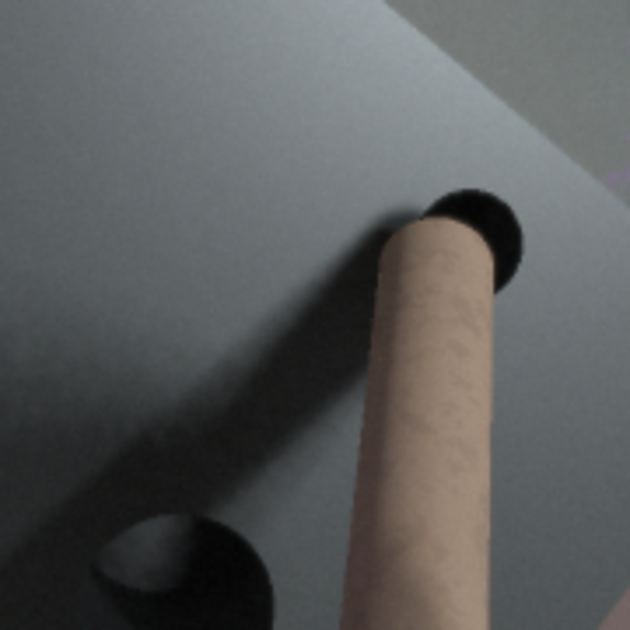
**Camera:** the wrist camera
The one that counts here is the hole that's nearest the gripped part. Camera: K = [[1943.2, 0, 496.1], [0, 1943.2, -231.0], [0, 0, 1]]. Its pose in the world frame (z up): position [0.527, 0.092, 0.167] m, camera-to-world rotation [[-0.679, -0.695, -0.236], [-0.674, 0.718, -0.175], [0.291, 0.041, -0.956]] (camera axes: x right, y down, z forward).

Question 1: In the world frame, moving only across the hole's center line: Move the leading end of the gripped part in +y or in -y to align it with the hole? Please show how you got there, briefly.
Move right ≈ 2.6 mm, along [-0.72, -0.69, 0.09]
Move down in the image ≈ -0.2 mm, along [-0.69, 0.72, 0.08]
y: 2.6 × -0.69 + -0.2 × 0.72 = -1.9 mm
Answer: -y
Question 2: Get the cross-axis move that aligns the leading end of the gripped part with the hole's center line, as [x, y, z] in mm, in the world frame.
[-1.7, -1.9, 0.2]
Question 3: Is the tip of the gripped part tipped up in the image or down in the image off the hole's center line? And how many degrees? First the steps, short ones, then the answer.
Tip at [436, 259]
30 mm back along its center line: [415, 600]
If it were straight, that would be at [542, 387]
The difference has a component of 223.0 px down in the image
At about 20.31 px/mm, that's 223.0 / 20.31 = 11.0 mm
Its tail end leans asin(11.0 / 30) = 22° that way, so its tip points up in the image
Answer: Up, 22°
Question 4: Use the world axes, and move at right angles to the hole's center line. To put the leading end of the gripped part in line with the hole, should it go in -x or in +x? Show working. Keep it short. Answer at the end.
Move right ≈ 2.6 mm, along [-0.72, -0.69, 0.09]
Move down in the image ≈ -0.2 mm, along [-0.69, 0.72, 0.08]
x: 2.6 × -0.72 + -0.2 × -0.69 = -1.7 mm
Answer: -x
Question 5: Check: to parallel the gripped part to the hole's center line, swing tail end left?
No
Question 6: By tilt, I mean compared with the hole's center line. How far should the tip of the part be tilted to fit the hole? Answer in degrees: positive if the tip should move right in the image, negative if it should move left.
-11°
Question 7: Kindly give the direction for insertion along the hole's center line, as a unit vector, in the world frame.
[-0.12, -0.01, -0.99]
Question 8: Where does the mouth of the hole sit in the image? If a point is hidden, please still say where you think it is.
[467, 246]
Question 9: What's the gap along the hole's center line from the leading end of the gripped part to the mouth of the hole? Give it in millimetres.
2.8 mm
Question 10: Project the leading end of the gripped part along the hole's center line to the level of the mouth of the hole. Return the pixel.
[429, 251]
